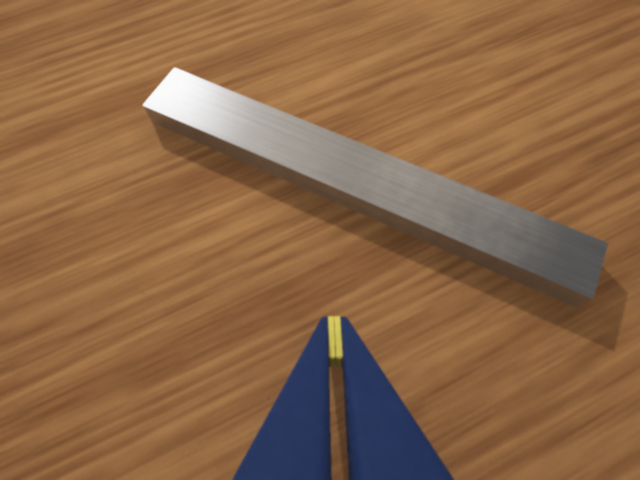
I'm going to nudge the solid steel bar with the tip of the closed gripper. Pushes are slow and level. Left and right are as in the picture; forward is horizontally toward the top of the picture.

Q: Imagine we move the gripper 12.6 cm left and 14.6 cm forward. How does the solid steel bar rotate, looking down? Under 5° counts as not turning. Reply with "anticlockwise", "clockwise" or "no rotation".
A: no rotation
